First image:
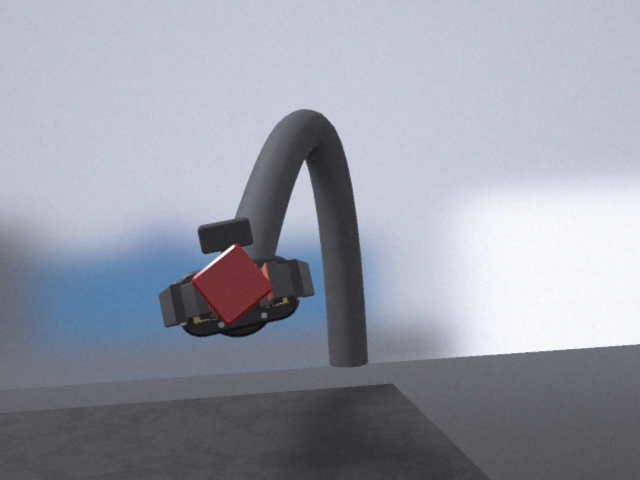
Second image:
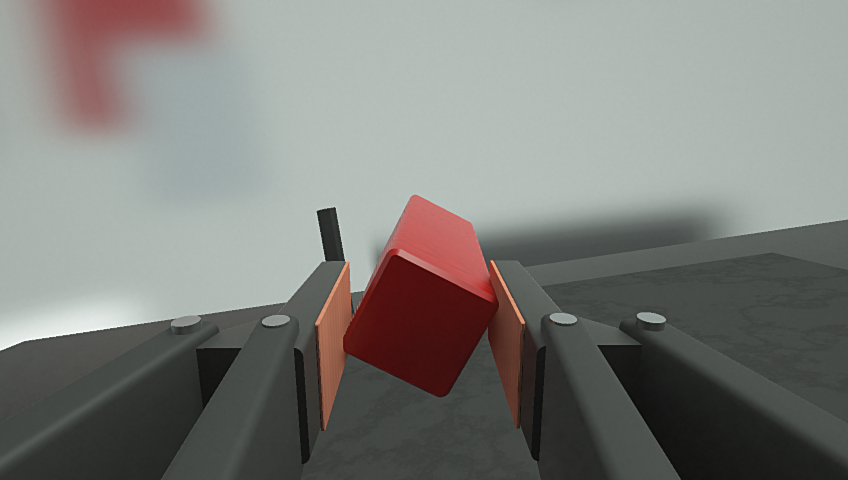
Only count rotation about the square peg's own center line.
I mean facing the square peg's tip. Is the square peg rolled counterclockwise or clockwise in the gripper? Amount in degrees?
27 degrees counterclockwise
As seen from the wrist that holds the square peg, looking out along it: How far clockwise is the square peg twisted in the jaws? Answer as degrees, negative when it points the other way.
+27
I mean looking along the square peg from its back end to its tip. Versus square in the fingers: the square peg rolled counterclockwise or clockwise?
clockwise
